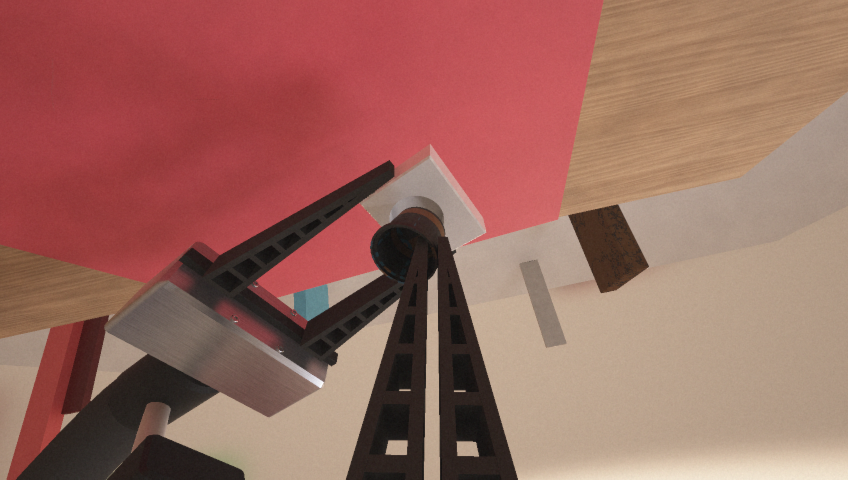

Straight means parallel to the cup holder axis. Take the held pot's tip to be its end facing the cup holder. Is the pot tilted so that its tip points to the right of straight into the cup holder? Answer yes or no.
yes

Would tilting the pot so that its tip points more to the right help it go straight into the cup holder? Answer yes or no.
no

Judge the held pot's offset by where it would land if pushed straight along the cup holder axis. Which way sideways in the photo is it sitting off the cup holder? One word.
right

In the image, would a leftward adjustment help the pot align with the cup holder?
Yes

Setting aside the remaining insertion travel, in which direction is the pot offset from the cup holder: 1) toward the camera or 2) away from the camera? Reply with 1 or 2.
1
